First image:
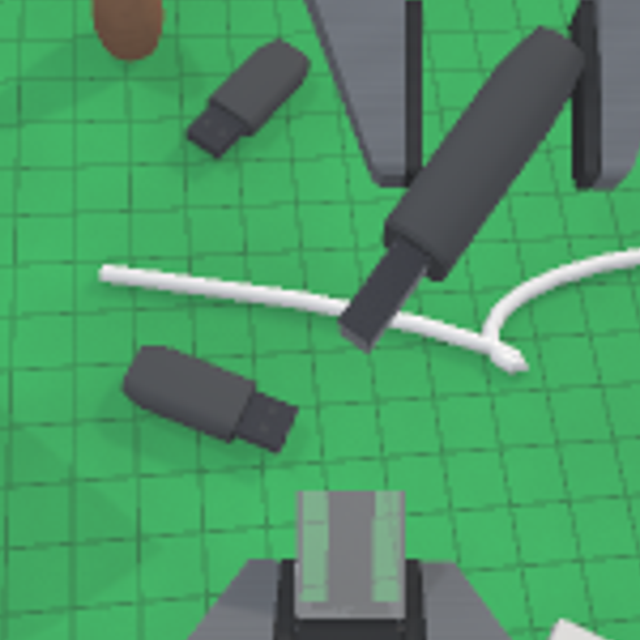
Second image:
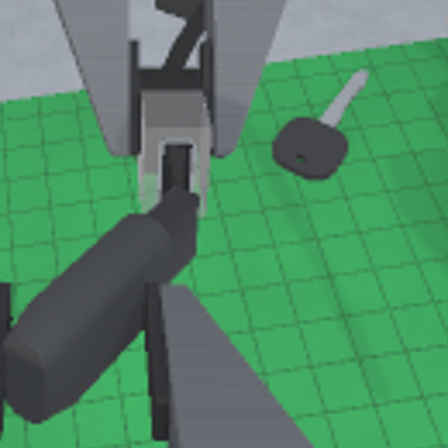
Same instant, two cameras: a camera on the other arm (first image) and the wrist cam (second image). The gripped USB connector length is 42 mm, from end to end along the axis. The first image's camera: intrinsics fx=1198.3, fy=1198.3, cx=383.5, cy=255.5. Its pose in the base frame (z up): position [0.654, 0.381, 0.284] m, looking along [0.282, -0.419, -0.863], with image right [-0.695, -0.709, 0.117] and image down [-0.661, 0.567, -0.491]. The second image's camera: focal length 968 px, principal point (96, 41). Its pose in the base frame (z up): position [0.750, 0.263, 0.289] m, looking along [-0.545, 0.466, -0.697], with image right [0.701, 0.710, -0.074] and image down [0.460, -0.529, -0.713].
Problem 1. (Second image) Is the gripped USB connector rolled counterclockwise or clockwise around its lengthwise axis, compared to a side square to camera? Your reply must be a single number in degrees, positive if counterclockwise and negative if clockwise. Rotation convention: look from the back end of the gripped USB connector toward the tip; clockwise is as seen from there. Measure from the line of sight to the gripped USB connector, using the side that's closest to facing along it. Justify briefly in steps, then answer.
Across its tip, its midline runs from (173, 216) to (198, 225)
Square to the camera, that would run from (176, 210) to (196, 231)
So it's rolled about 32° counterclockwise
Answer: +32
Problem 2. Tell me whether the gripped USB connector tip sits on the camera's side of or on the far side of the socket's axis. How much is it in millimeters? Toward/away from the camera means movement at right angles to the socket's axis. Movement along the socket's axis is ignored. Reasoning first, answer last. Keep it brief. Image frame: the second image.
The second image: tip at (186, 221), socket at (176, 173)
The first image: tip at (352, 338), socket at (351, 490)
Let g be the gap along the axis, d the offset away from the second image's camera, and s the offset to the right in the second image
s ≈ 0.4 mm
In the second image it looks 7.7 mm out along the axis: 0.56 g + 0.83 d = 7.7
In the first image it looks 17.2 mm out along the axis: 1.0 g = 17.2
Solving: g = 17.2 mm, d = -2.3 mm
Answer: Camera's side, 2.3 mm
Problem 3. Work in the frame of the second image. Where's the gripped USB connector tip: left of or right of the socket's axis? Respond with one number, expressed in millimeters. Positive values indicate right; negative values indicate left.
+0.4
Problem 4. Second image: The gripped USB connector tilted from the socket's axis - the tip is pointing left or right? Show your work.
Tip at (186, 221)
30 mm back along its center line: (78, 327)
If it were straight, that would be at (207, 357)
The difference has a component of 124.9 px left
At about 7.41 px/mm, that's 124.9 / 7.41 = 16.9 mm
Its back end leans asin(16.9 / 30) = 34° that way, so its tip points right
Answer: Right
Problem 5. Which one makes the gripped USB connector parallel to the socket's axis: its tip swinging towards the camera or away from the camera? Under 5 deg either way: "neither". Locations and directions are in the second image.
Towards
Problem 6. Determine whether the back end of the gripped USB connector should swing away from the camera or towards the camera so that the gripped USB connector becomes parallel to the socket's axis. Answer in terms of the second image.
Away
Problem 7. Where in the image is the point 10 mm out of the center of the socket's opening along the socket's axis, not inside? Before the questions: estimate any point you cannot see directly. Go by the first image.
(352, 402)
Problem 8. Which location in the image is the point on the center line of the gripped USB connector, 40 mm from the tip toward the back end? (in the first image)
(545, 69)
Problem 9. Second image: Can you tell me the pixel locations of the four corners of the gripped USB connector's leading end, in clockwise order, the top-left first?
(175, 185), (200, 194), (196, 256), (172, 246)
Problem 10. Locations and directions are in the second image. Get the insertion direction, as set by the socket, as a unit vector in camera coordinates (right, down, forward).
[-0.01, -0.43, 0.90]
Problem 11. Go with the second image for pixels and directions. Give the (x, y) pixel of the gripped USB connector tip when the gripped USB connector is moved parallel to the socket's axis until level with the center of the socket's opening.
(176, 162)
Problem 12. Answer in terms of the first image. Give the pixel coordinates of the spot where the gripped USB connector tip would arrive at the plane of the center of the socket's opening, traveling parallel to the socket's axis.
(351, 490)
